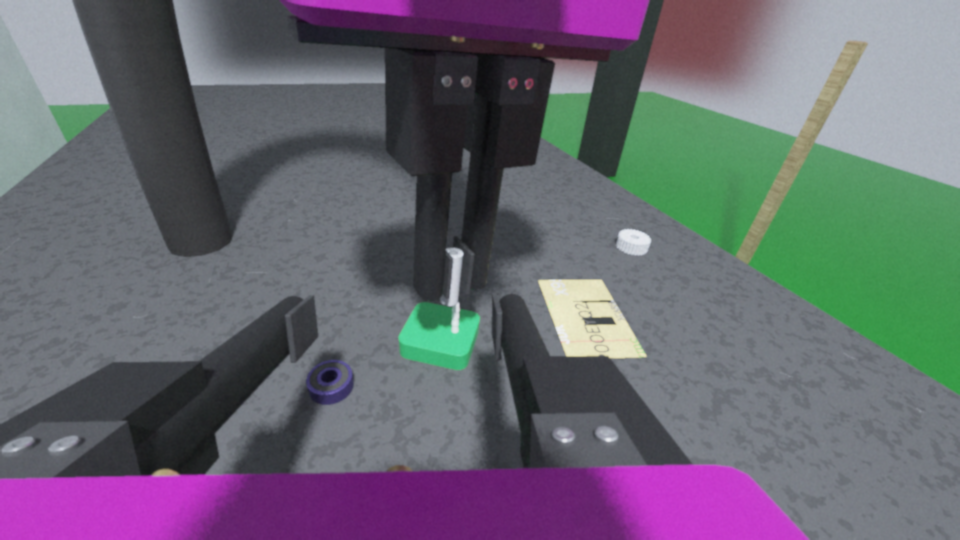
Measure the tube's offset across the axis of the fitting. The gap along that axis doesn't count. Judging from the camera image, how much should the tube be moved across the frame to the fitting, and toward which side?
4.2 mm toward the right
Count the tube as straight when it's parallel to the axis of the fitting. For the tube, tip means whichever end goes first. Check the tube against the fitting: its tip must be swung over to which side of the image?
Right
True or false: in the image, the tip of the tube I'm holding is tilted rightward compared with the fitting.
False
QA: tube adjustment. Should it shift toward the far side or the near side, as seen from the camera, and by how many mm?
Far side, 10.8 mm
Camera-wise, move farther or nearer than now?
Farther
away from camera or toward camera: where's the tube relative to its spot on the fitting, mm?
toward camera, 10.8 mm
